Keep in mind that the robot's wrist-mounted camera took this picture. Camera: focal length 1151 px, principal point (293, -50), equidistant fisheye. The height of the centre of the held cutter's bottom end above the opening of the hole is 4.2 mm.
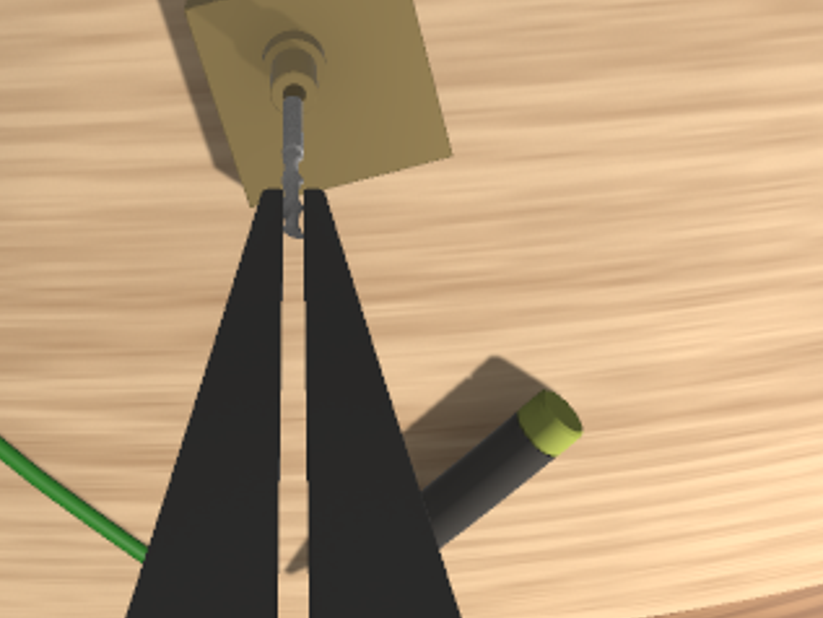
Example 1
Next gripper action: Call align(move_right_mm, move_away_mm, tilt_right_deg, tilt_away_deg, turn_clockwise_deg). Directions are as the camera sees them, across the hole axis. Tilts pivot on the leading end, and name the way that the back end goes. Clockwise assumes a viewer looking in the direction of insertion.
align(0.3, -0.1, 0, 0, 0)

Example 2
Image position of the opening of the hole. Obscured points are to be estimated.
(293, 94)

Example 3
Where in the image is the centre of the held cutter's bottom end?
(292, 103)

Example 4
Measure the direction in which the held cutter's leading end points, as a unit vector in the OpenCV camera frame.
[0.00, -0.28, 0.96]

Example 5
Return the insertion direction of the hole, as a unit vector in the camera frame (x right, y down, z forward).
[0.00, -0.28, 0.96]

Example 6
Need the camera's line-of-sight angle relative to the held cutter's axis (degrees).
24

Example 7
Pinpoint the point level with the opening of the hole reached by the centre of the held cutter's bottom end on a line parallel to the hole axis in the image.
(292, 95)

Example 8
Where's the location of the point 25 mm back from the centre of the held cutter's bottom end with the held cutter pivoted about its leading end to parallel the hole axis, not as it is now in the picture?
(292, 158)

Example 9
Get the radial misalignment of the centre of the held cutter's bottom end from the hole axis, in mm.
0
